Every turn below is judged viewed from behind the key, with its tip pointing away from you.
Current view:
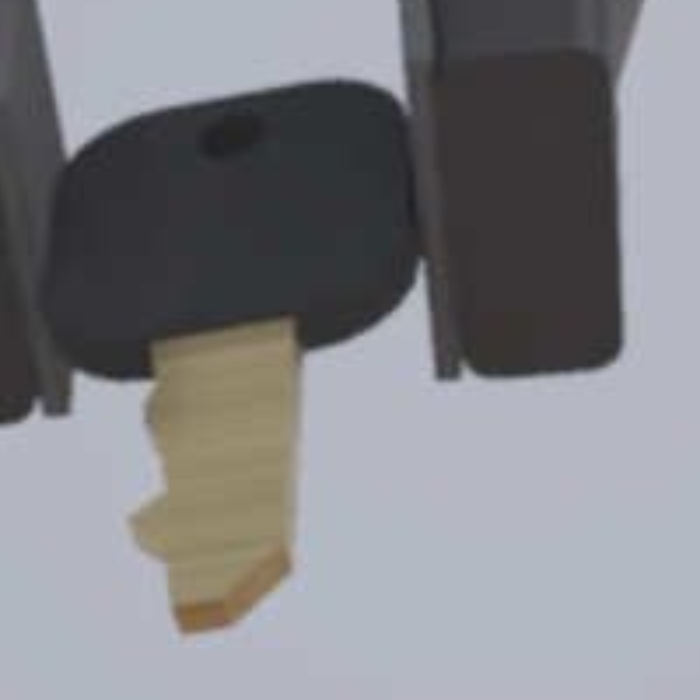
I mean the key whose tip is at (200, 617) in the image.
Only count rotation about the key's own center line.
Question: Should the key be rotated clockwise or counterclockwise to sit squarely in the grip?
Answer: Counterclockwise
